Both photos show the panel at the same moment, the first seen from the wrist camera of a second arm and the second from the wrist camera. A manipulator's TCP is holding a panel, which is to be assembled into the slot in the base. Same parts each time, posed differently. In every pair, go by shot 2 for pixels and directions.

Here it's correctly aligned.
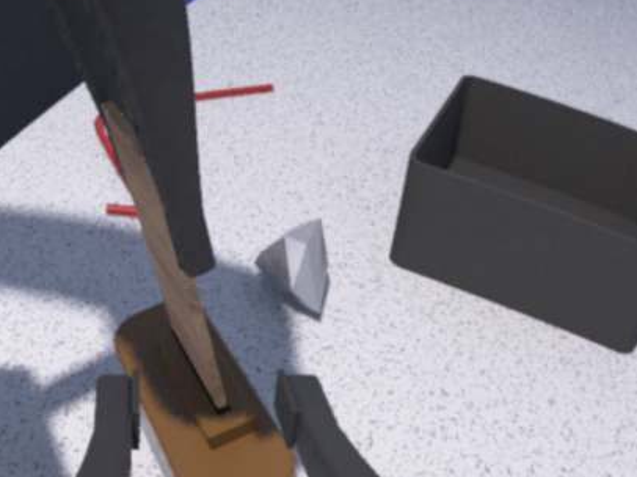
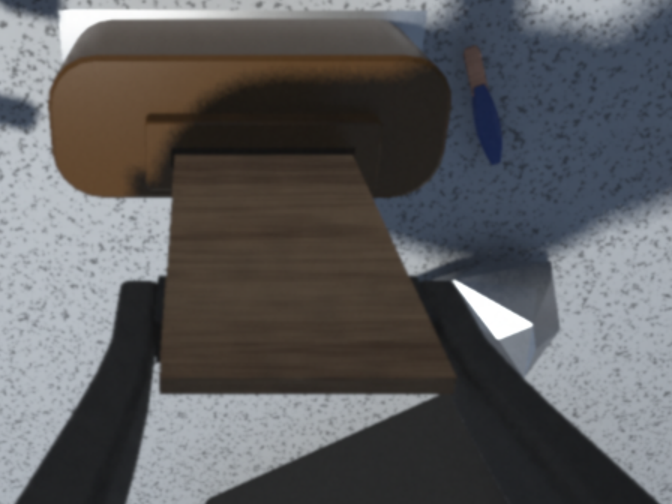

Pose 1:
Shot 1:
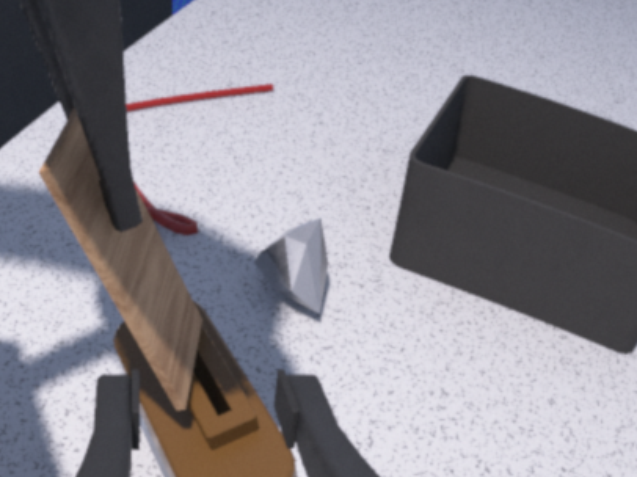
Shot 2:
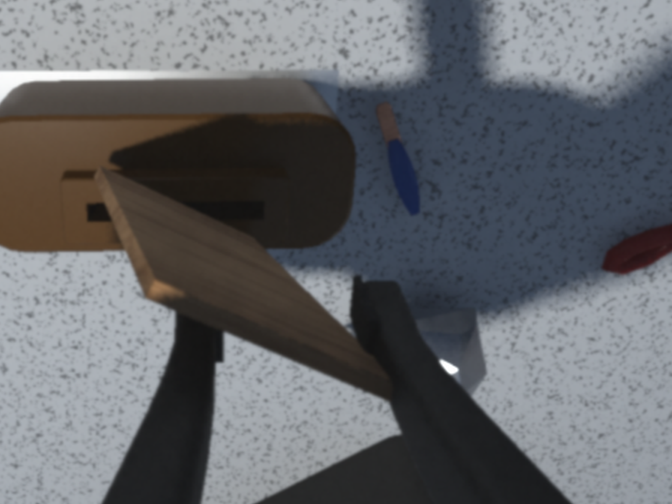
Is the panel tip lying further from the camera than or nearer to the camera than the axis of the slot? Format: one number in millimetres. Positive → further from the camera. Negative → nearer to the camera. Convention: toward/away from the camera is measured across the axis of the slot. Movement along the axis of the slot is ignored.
-2

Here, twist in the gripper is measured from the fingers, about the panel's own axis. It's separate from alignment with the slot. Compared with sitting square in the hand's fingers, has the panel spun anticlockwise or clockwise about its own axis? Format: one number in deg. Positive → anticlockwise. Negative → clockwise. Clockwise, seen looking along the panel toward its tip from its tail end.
-27

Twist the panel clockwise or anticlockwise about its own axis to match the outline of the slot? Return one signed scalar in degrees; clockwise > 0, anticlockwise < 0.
-28

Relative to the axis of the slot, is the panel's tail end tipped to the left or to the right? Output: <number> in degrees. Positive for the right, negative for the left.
+9

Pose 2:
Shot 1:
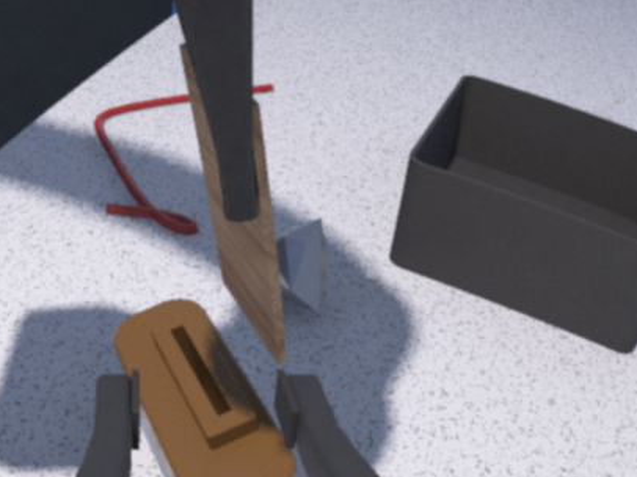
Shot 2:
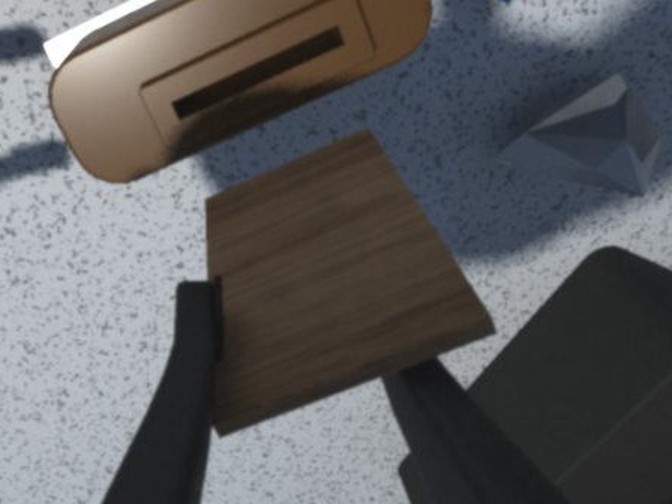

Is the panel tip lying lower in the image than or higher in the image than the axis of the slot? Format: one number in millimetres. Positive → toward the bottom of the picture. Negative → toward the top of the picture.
+19

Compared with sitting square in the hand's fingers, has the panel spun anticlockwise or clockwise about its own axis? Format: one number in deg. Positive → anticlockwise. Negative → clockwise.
+25

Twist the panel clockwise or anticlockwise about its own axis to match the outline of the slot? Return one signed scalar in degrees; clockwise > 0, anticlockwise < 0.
0

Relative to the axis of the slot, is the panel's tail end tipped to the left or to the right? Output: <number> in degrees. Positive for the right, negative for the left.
0

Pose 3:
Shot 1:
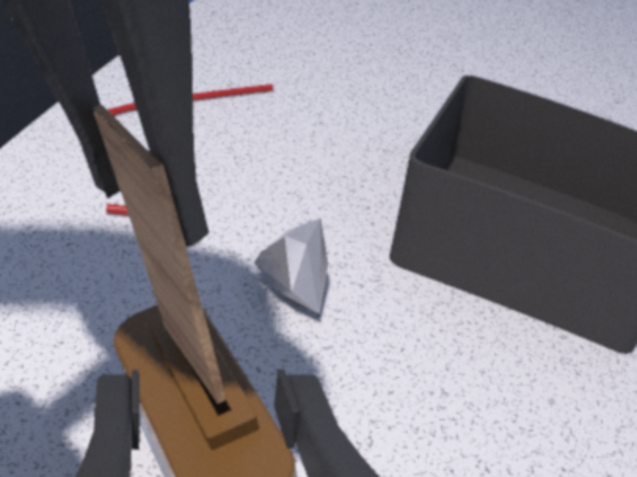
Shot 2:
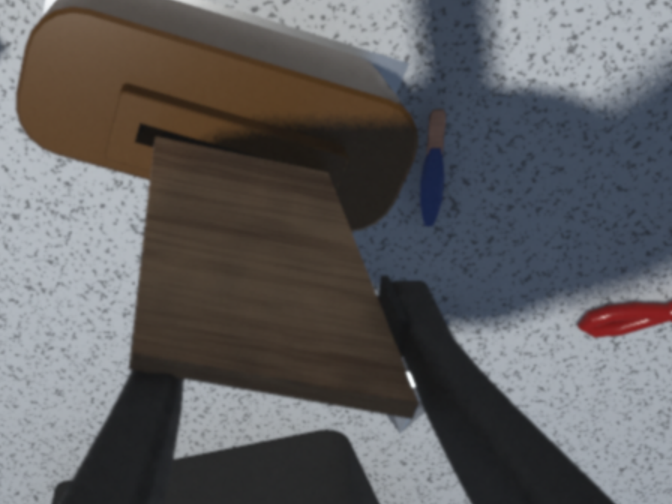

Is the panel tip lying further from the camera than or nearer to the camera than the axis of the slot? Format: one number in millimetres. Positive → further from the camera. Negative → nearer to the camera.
+1

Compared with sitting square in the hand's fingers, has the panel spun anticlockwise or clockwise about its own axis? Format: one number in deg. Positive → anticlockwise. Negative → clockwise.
-13

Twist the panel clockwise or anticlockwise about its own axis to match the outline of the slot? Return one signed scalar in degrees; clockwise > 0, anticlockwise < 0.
+4

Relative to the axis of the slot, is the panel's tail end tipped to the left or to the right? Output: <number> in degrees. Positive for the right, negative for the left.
0
